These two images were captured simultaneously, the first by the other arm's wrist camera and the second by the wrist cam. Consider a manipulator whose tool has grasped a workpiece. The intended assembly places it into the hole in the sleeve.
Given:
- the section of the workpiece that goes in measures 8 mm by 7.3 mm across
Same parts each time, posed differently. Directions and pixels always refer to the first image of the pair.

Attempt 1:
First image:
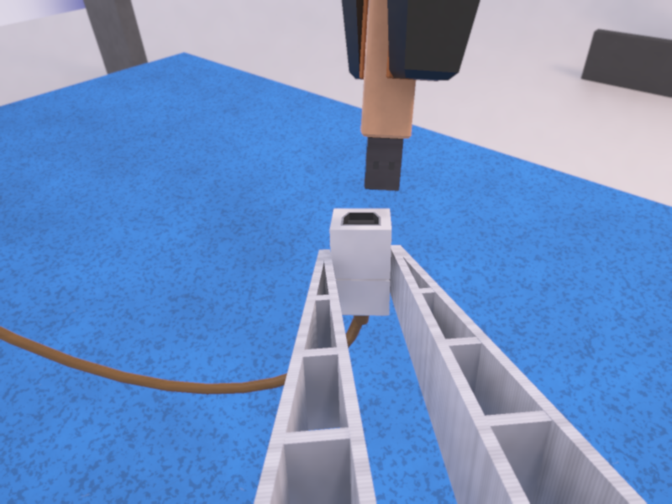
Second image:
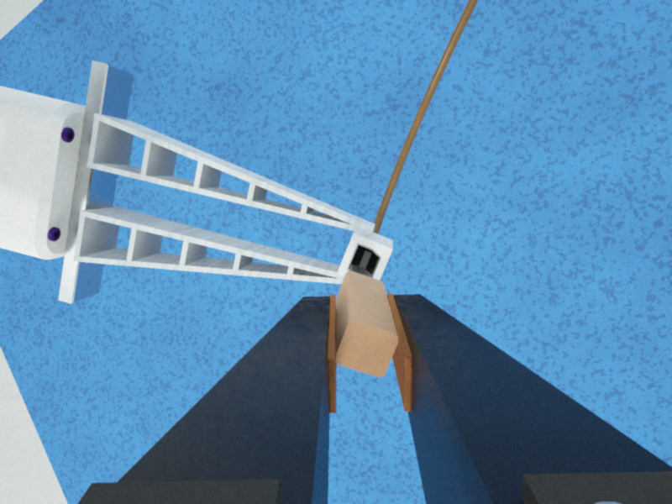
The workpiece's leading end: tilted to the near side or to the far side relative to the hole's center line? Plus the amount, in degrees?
Near side, 8°
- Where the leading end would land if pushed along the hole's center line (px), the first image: [380, 218]

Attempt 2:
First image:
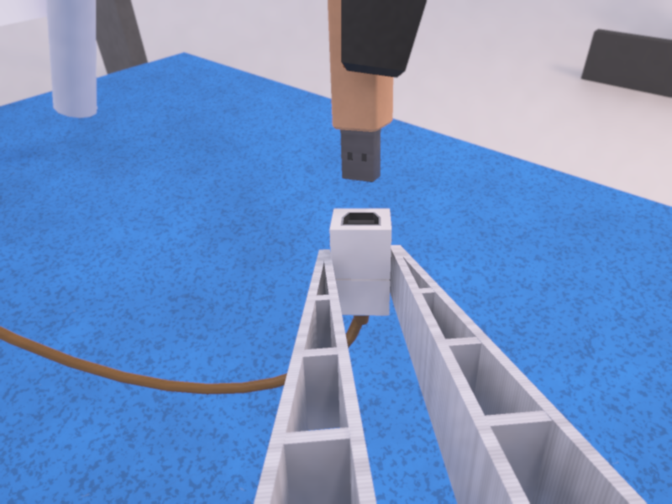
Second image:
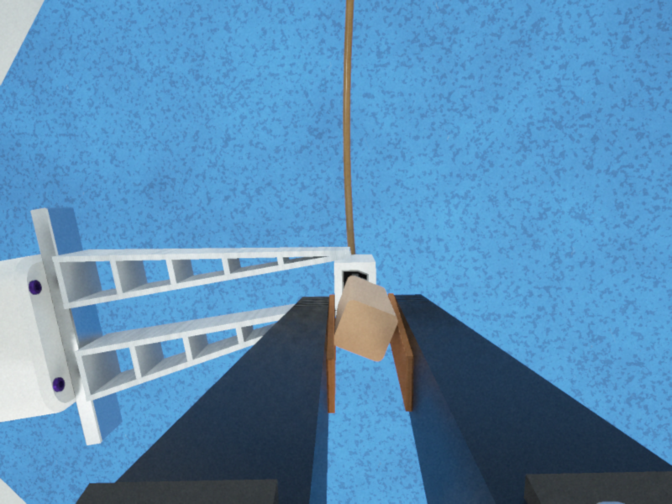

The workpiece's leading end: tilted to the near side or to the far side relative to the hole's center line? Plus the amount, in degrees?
Far side, 1°

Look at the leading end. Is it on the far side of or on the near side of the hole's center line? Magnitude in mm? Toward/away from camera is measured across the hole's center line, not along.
Far side, 1.4 mm
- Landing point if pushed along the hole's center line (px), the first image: [363, 216]

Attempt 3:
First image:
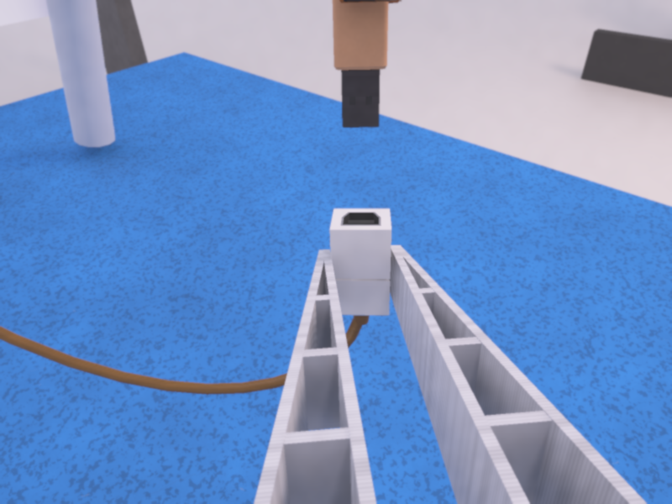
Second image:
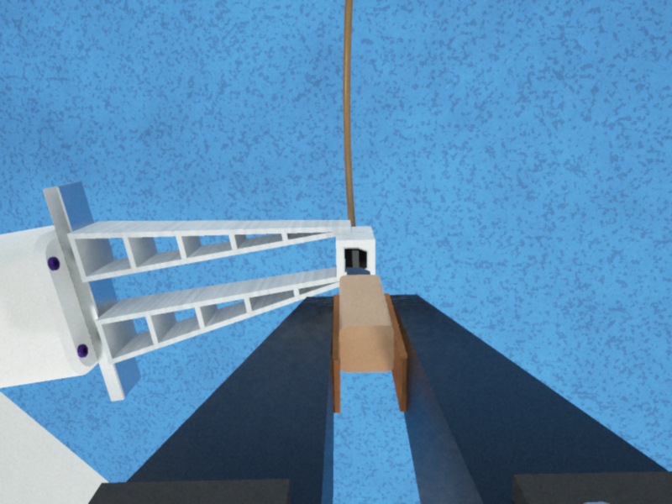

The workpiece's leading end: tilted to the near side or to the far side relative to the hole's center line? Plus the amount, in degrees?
0°

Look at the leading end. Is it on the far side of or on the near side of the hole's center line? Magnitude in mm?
0.0 mm
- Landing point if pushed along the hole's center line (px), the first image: [361, 218]

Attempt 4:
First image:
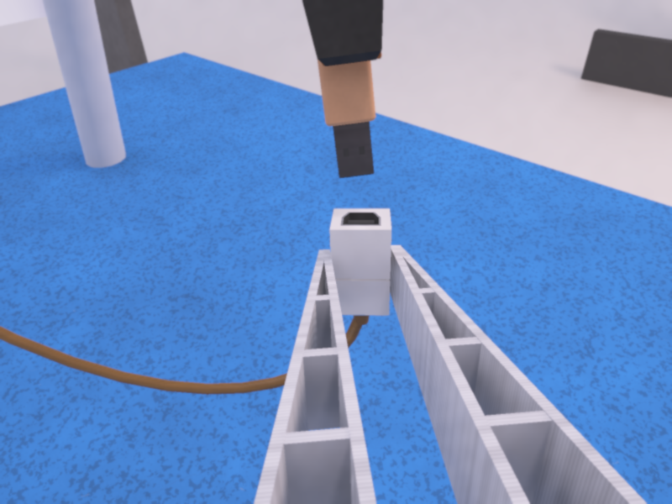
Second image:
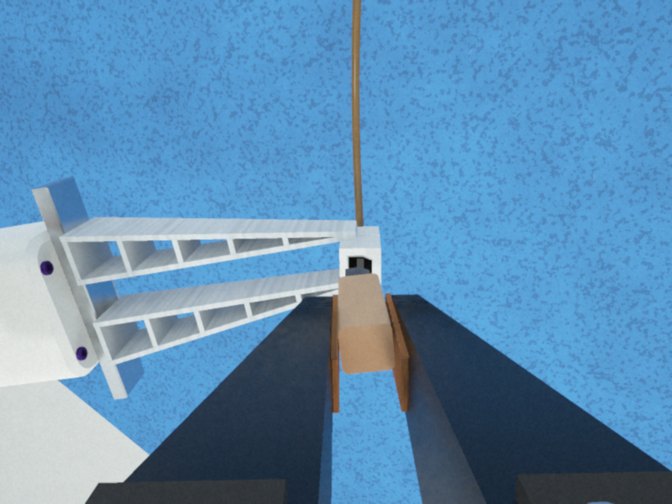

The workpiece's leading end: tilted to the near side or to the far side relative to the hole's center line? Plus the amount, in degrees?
Near side, 3°

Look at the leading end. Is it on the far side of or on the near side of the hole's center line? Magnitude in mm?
Near side, 0.6 mm
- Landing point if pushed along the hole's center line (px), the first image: [356, 219]

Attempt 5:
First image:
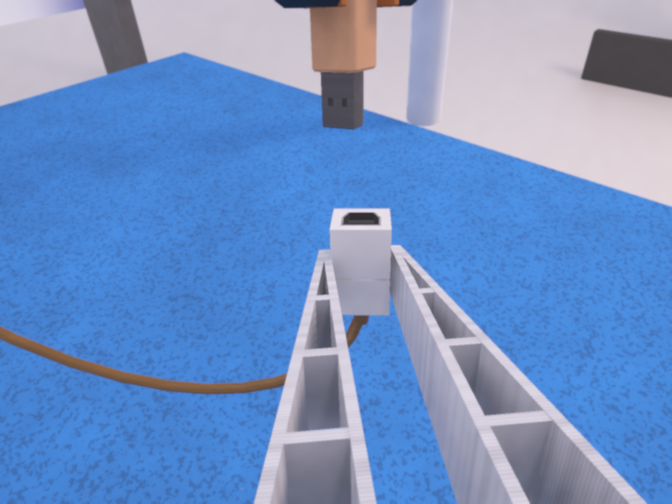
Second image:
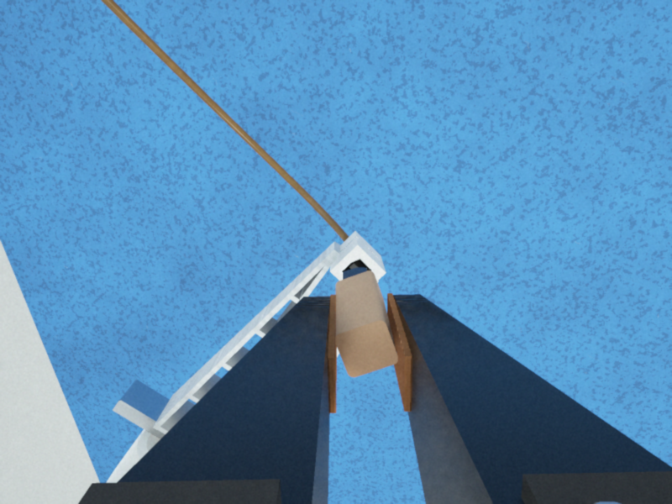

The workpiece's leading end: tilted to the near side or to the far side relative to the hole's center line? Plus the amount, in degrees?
0°

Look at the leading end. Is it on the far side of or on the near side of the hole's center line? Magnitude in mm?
Far side, 2.5 mm
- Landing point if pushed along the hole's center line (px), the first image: [346, 215]
